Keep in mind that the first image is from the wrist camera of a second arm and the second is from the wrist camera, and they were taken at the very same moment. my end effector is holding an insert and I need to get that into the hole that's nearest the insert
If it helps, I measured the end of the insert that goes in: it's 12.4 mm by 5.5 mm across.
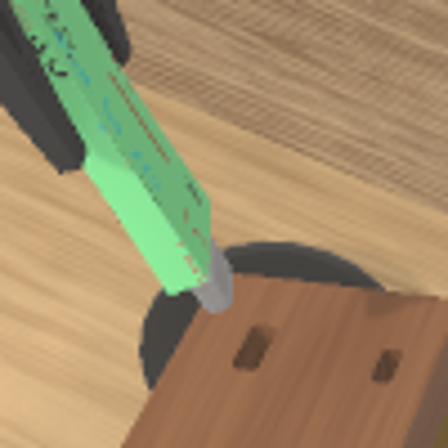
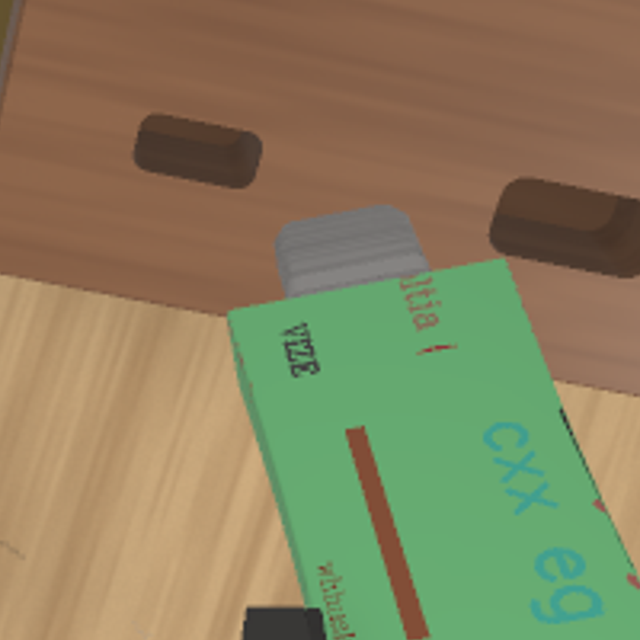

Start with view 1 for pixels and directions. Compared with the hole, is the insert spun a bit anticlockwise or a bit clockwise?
anticlockwise
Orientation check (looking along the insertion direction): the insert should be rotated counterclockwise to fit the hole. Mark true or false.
False
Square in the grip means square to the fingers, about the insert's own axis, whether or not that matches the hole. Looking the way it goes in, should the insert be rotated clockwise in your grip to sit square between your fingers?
Yes
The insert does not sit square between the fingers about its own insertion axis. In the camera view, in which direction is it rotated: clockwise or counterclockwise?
Counterclockwise
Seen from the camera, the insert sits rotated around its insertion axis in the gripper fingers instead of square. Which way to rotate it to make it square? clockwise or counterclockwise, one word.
clockwise
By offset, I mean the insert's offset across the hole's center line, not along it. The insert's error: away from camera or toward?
Toward the camera.
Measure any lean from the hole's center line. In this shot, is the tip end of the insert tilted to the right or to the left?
It's tilted to the right.
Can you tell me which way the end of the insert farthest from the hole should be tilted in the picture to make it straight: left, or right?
Right
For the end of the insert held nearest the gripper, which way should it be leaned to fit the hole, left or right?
right
